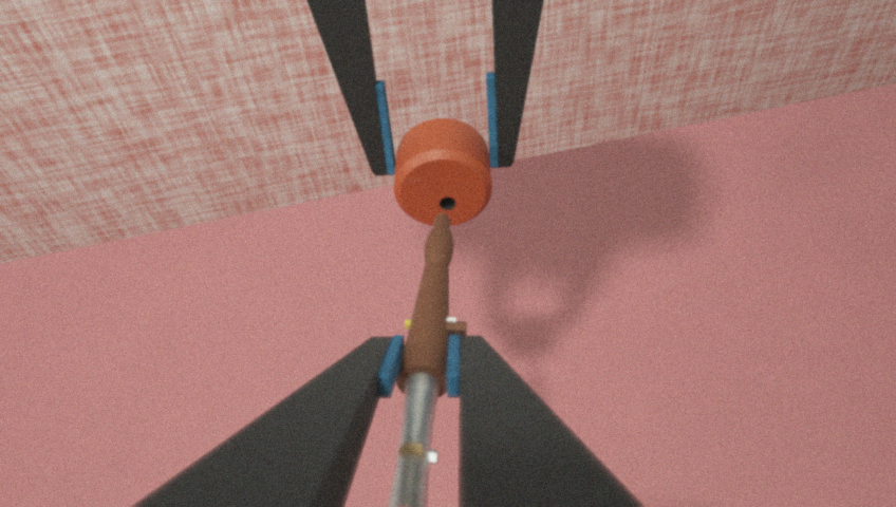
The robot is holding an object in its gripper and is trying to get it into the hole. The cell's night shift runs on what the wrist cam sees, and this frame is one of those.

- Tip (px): (443, 216)
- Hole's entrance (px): (447, 203)
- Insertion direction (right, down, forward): [-0.01, -0.70, 0.72]
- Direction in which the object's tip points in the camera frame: [0.07, -0.64, 0.76]
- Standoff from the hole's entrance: 8.7 mm
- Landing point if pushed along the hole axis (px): (442, 194)
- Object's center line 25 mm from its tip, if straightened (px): (443, 290)
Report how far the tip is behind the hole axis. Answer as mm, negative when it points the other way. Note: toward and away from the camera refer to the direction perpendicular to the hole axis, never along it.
-3.0
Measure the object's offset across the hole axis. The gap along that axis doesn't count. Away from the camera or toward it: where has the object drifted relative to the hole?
Toward it
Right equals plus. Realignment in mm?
1.2 mm
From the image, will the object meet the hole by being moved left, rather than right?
No
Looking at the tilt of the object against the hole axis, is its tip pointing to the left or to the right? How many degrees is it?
4.3° right
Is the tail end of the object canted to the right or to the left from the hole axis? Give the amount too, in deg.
4.3° left
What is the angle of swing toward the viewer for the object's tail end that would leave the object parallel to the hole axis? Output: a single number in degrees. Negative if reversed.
-4.2
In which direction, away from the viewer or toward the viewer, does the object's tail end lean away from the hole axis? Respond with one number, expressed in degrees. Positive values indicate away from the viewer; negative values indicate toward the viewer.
-4.2
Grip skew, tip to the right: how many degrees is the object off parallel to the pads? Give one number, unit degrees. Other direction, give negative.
+3.3
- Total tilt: 6.0°
